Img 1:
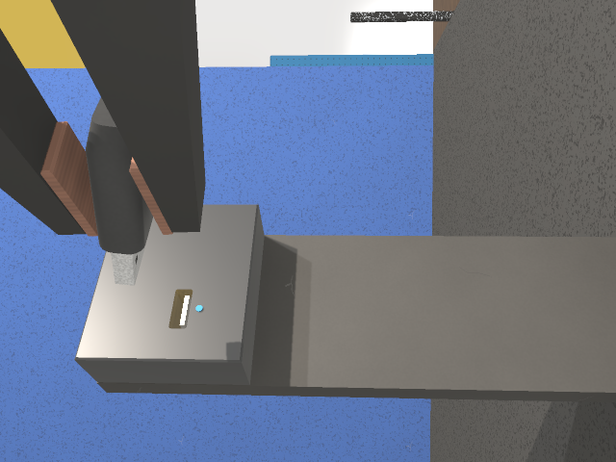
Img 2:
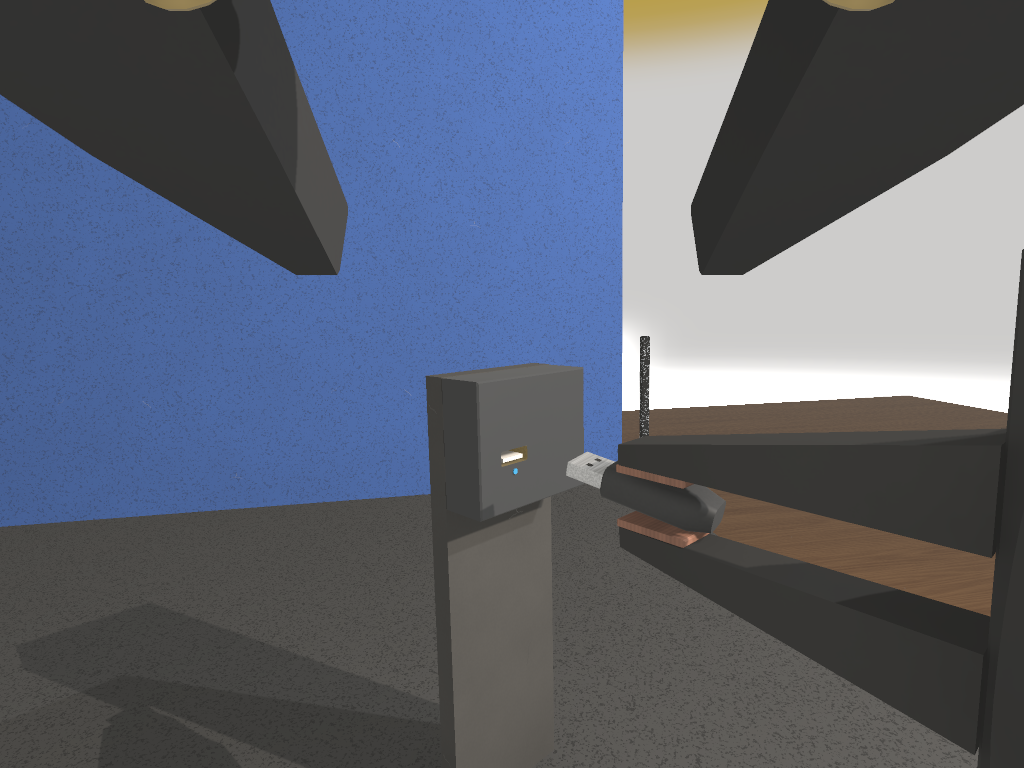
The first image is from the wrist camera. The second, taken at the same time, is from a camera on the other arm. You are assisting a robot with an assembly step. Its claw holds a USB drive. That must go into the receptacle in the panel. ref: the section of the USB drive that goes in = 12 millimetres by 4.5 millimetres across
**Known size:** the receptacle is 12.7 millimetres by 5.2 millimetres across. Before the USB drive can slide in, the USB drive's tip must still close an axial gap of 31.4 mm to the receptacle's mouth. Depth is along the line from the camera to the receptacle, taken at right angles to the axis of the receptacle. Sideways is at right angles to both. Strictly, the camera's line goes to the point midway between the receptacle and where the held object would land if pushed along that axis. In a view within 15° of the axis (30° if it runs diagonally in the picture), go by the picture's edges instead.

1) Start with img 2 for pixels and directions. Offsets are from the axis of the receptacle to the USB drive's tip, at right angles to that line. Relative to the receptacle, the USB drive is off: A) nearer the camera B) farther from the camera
A
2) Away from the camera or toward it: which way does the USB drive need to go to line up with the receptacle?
away
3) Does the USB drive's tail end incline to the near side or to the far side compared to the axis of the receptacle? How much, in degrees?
Far side, 14°
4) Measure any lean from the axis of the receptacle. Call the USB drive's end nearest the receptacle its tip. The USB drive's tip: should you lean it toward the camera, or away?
away
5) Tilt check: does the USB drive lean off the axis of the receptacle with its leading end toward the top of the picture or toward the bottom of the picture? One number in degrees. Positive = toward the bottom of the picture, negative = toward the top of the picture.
-7
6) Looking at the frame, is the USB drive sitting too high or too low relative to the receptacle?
Too high
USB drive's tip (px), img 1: x=130, y=265
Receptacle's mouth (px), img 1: x=180, y=308
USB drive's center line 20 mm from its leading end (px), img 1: x=124, y=204
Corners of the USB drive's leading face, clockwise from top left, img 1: x=126, y=246, x=145, y=248, x=134, y=286, x=114, y=284
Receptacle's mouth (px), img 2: x=514, y=456
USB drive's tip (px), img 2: x=576, y=463
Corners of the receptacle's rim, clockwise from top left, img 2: x=501, y=452, x=527, y=445, x=527, y=459, x=501, y=467
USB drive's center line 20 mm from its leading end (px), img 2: x=636, y=486
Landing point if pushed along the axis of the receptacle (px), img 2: x=504, y=447
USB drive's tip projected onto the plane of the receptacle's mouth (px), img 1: x=164, y=323
